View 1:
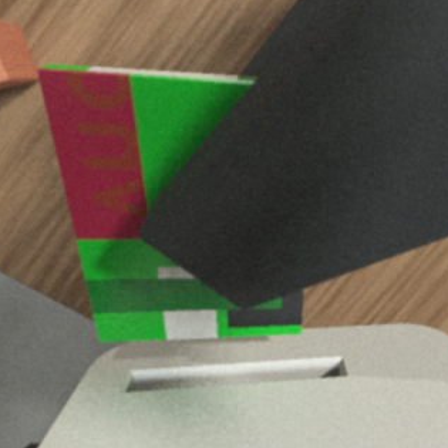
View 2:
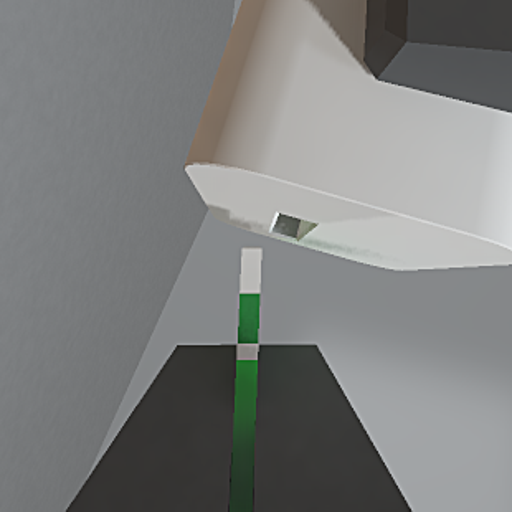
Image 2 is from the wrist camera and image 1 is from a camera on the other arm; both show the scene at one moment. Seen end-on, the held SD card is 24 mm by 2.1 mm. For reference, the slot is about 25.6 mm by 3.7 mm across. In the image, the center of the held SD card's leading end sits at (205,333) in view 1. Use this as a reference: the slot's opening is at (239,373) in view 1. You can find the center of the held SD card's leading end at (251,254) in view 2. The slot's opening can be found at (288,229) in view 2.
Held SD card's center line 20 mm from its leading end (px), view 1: (194,191)
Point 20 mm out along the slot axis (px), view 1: (234,216)
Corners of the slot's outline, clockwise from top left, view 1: (132,372), (340,358), (344,374), (123,390)
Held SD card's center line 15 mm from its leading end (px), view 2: (246,384)
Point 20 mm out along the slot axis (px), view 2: (240,407)
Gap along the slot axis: 3.8 mm
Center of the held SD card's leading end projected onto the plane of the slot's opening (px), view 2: (260,225)
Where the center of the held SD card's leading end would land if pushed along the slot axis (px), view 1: (206,359)

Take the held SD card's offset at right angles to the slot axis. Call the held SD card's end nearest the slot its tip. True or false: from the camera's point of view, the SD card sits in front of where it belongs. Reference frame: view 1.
False

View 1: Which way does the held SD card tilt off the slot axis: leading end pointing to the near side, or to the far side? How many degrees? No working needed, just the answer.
14° to the far side

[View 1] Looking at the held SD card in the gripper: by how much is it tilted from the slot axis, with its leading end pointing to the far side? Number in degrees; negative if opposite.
+14

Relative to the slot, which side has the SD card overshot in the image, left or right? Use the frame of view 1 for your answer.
Left

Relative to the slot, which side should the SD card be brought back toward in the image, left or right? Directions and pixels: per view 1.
Right

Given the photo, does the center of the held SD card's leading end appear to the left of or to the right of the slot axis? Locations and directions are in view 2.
Left

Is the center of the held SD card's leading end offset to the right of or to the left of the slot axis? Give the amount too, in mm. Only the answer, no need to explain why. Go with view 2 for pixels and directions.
3.6 mm left

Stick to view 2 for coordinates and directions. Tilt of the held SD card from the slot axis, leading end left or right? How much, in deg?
14° left

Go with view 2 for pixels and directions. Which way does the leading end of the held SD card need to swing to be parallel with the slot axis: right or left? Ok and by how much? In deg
14° right
